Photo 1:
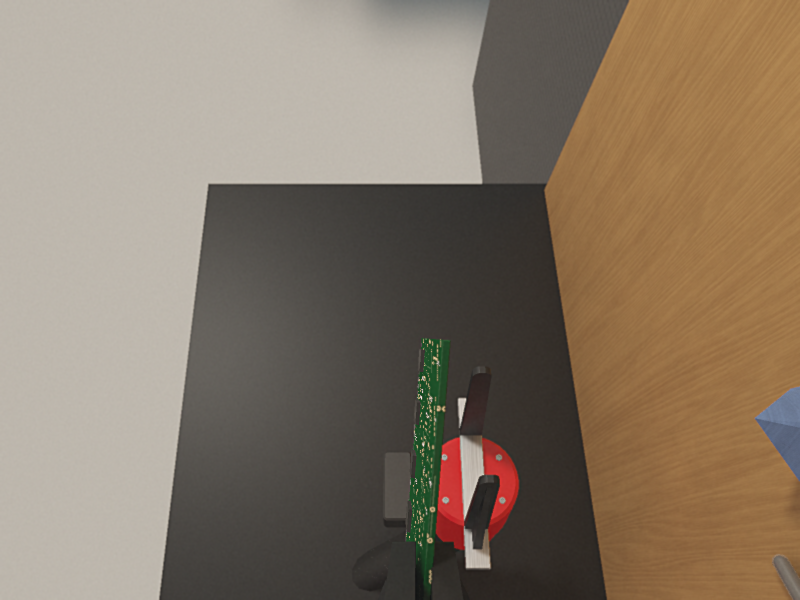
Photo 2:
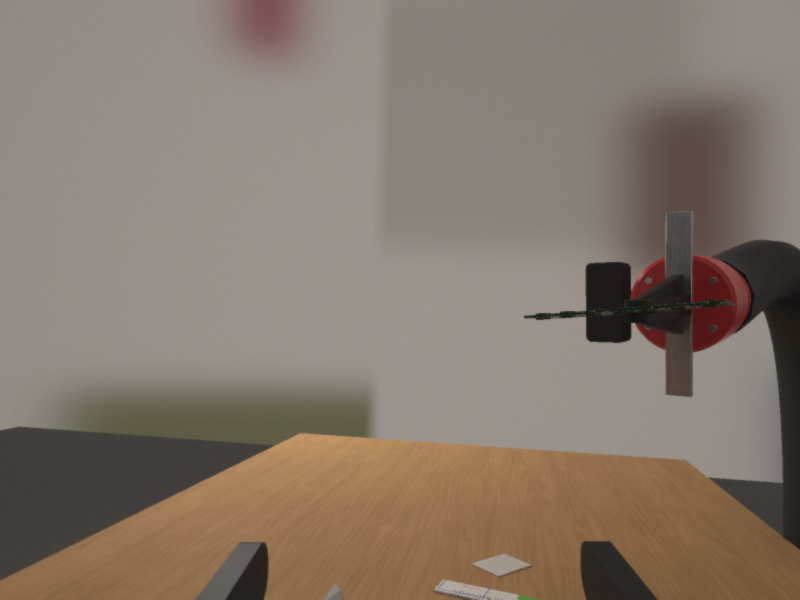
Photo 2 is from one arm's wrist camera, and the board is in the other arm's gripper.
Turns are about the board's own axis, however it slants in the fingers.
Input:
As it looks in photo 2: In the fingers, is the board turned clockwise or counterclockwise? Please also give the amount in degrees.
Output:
6° counterclockwise
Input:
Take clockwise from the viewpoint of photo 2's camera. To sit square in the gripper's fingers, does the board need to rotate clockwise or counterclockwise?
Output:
Clockwise
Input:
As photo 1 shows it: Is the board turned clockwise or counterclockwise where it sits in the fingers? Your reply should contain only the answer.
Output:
Clockwise
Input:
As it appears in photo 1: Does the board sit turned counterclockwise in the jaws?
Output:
No
